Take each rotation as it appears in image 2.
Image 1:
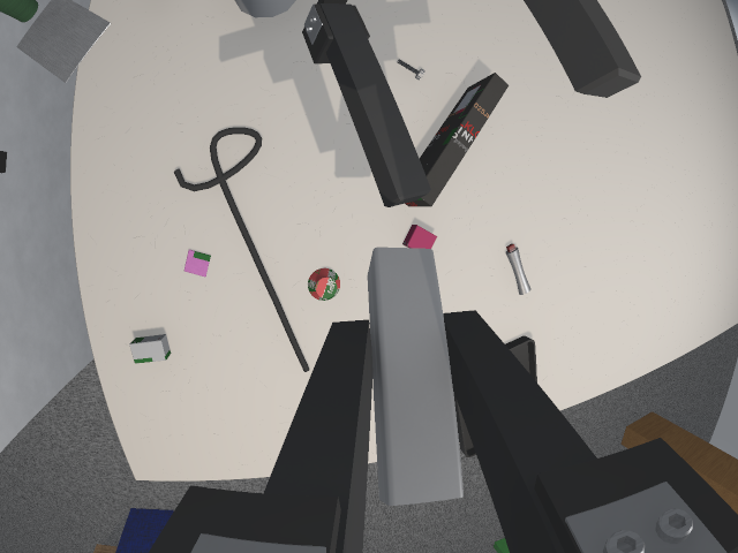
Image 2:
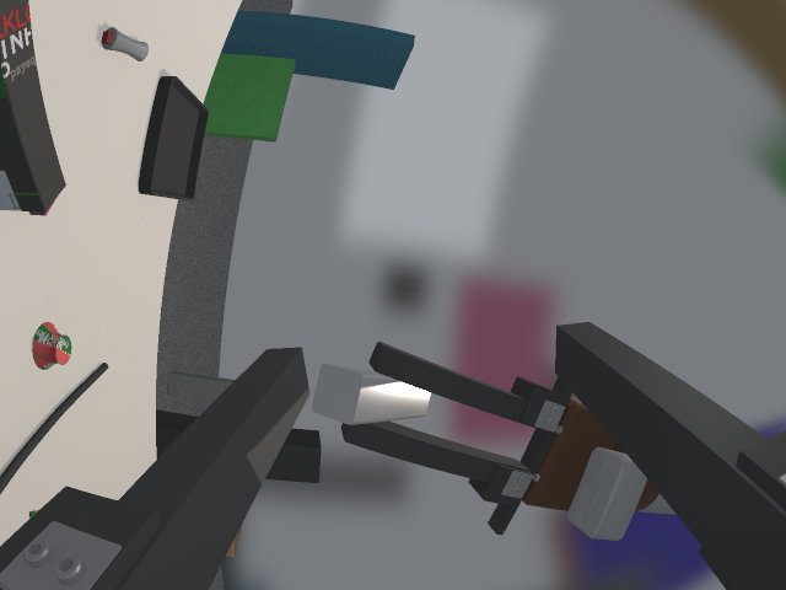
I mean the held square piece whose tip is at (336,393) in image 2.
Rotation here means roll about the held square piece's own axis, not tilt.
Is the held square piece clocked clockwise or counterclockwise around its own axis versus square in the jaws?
Counterclockwise
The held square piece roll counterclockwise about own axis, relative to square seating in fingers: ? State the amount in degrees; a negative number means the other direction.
11
